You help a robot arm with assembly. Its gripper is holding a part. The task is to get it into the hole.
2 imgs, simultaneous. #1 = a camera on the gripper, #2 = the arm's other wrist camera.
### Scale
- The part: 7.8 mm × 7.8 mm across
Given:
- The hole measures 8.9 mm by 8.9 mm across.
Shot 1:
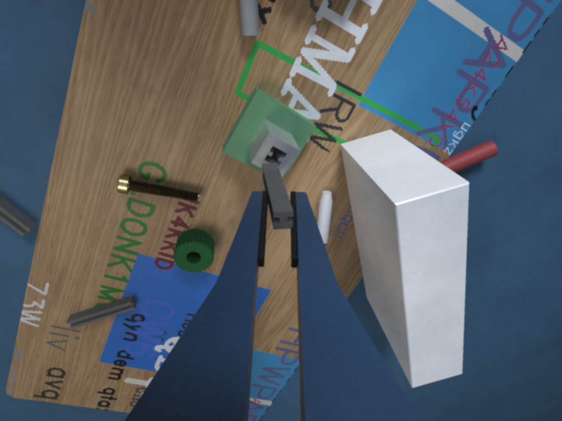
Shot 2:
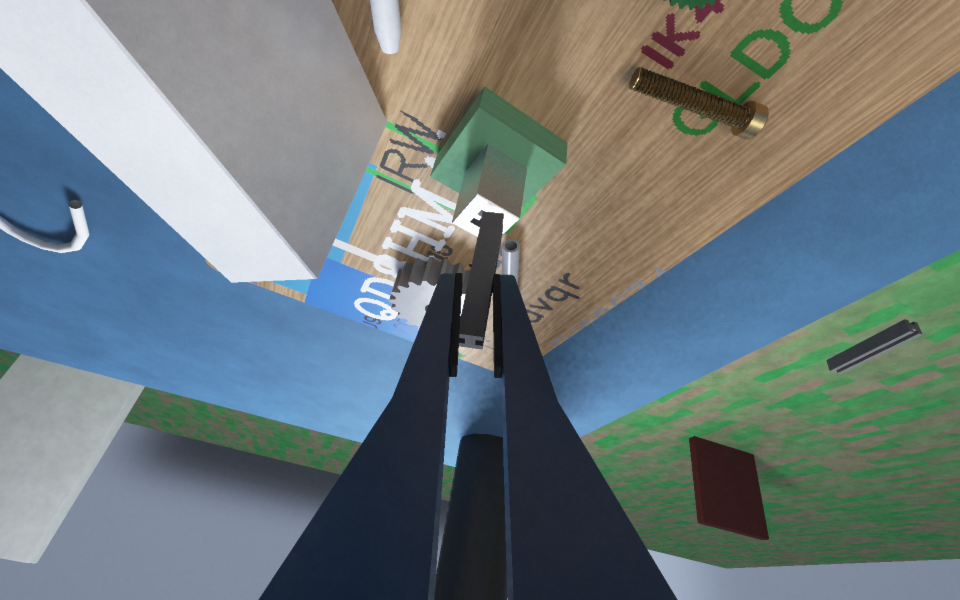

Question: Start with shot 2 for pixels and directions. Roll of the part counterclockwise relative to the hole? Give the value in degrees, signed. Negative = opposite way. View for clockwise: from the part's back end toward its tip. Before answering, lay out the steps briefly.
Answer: Across its tip, its midline runs from (482, 218) to (503, 220)
Matched to the hole, that would run from (484, 214) to (502, 224)
So it's rolled about 32° counterclockwise
So: 32
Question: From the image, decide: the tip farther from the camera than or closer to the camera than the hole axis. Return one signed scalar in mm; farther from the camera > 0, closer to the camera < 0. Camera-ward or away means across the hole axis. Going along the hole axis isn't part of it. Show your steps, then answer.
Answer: Shot 2: tip at (493, 219), hole at (484, 221)
Shot 1: tip at (269, 170), hole at (275, 156)
Let g be the gap along the axis, d the offset away from shot 2's camera, and s the offset to the right in shot 2
s ≈ 3.0 mm
In shot 2 it looks -1.1 mm out along the axis: 0.72 g + 0.69 d - 0.01 s = -1.1
In shot 1 it looks 5.6 mm out along the axis: 0.36 g - 0.85 d - 0.39 s = 5.6
Solving: g = 4.4 mm, d = -6.1 mm
So: -6.1
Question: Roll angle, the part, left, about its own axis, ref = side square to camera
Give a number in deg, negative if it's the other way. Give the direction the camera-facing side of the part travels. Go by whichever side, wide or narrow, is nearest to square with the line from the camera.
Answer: 6
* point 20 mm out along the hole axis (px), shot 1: (280, 171)
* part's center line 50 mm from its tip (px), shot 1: (282, 217)
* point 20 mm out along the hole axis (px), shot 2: (476, 260)
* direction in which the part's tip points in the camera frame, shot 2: [0.15, -0.81, 0.57]
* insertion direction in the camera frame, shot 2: [0.15, -0.81, 0.57]
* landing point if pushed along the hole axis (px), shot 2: (494, 211)
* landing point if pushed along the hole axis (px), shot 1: (268, 167)
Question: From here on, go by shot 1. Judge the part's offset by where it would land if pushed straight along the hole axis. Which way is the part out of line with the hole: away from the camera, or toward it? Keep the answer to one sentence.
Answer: It is out of line away from the camera.
